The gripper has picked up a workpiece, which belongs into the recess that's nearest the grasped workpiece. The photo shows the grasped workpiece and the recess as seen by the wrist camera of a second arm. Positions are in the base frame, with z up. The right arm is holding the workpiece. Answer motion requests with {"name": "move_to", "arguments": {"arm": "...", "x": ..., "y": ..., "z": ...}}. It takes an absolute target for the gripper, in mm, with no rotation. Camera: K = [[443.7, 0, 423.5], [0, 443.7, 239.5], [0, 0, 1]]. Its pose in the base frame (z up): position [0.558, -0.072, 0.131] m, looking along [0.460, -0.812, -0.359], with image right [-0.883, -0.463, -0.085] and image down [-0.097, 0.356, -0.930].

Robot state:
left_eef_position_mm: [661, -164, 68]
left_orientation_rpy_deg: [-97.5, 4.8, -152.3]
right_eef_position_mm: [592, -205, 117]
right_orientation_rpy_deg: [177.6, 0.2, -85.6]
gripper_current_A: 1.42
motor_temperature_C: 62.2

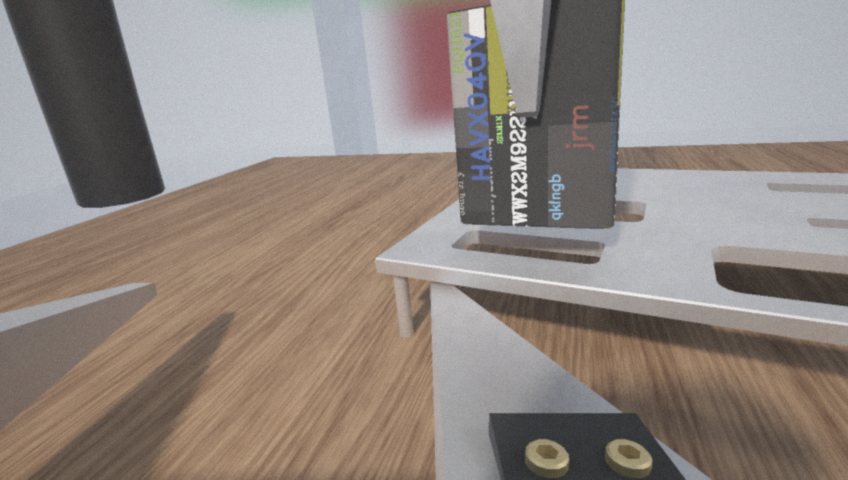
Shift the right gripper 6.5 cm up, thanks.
{"name": "move_to", "arguments": {"arm": "right", "x": 592, "y": -205, "z": 182}}
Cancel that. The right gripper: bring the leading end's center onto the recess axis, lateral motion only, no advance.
{"name": "move_to", "arguments": {"arm": "right", "x": 595, "y": -205, "z": 117}}
